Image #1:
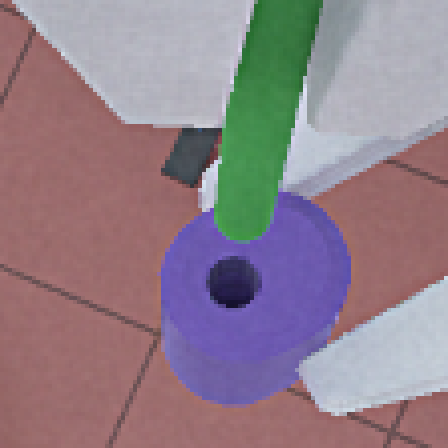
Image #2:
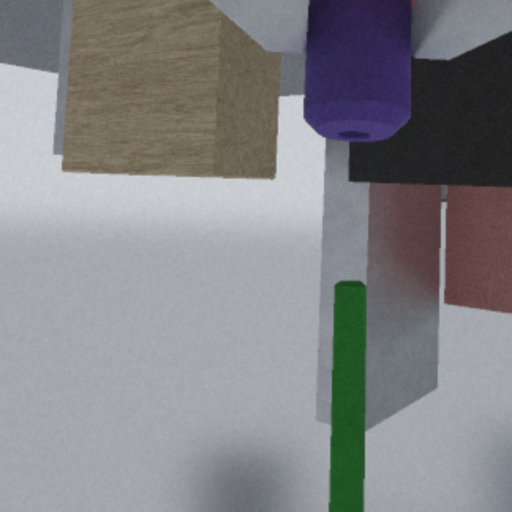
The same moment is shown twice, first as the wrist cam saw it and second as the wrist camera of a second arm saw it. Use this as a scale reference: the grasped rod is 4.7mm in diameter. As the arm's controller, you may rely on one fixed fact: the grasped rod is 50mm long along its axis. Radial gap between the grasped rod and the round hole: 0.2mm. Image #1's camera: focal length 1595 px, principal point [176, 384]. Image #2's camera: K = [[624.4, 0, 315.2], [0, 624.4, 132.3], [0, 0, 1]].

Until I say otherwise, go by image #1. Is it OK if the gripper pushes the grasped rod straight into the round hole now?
Yes. It's lined up and straight, so guide it straight in.
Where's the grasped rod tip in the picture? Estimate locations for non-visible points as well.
[242, 216]
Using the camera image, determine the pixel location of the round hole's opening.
[233, 281]
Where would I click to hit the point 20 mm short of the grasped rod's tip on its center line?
[256, 133]
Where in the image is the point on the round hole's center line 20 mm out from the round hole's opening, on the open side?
[242, 221]
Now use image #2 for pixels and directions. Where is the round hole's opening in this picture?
[353, 135]
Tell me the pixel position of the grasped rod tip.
[350, 280]
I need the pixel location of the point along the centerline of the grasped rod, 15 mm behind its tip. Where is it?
[348, 391]
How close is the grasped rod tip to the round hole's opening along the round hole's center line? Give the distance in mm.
21.5 mm
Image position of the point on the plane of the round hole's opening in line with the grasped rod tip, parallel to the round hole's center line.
[353, 135]
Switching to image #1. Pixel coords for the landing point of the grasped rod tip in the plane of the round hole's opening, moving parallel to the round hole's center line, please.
[233, 281]
